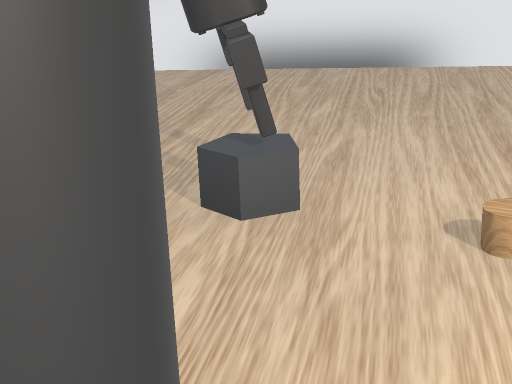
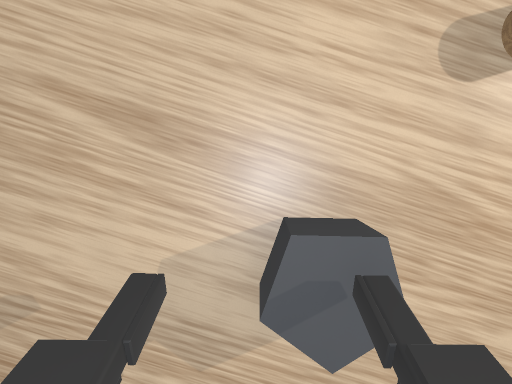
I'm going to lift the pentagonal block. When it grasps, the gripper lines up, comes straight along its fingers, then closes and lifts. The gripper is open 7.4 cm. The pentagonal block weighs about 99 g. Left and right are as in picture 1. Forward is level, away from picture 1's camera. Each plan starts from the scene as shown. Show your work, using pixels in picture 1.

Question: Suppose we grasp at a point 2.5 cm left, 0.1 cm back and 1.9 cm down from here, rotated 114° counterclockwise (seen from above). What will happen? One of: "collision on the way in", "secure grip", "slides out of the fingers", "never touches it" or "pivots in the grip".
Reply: Open fingertips: [174, 157] and [271, 140]
Their height above the table: 2.9 cm
Way in: clear.
The fingers overlap it by 1.3 cm from their tips.
They meet a corner or a slope.
That's too steep for friction to hold.
Answer: slides out of the fingers

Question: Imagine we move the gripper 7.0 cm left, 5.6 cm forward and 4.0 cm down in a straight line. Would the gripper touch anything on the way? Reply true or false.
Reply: Path of the gripper's tip: [260, 118] to [170, 158]
Height above the table: 4.8 cm to 0.8 cm
After 1.8 cm, a finger hits the pentagonal block at [241, 142].
Answer: true
